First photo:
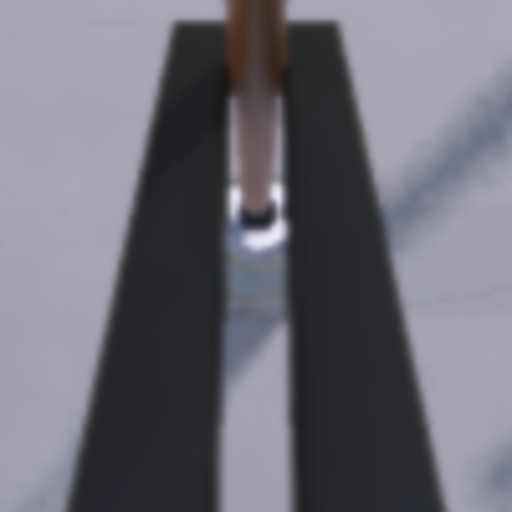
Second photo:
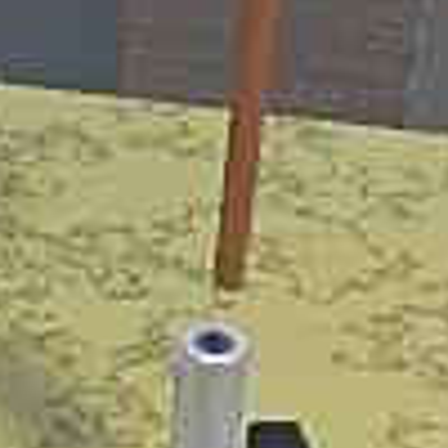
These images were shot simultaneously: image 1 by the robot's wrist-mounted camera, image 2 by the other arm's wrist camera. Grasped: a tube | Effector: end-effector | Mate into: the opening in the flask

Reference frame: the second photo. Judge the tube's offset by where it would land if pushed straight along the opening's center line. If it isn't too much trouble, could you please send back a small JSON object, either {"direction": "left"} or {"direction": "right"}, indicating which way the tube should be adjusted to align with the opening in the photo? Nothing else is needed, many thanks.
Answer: {"direction": "left"}
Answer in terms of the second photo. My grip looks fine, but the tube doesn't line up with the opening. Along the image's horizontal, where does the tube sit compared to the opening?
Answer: To the right of it.
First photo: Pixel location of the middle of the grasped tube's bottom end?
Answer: [256, 196]
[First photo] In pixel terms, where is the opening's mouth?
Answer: [257, 212]
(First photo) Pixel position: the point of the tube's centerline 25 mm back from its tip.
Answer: [256, 174]
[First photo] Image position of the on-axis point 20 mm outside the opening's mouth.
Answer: [258, 197]
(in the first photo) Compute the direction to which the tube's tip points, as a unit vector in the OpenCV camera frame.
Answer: [0.00, 0.23, 0.97]
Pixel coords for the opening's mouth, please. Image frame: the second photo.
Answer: [214, 342]
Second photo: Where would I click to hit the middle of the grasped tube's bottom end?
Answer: [228, 283]
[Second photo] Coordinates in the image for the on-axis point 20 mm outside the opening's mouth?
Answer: [225, 240]
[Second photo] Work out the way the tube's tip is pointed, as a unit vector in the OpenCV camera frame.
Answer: [-0.01, 0.81, 0.59]
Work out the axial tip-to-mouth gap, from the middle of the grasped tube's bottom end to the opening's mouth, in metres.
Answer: 0.0121
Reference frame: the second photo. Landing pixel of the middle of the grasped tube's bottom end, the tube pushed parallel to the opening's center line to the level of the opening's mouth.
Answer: [221, 344]
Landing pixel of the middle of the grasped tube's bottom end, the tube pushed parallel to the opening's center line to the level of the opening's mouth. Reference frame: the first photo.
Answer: [256, 206]
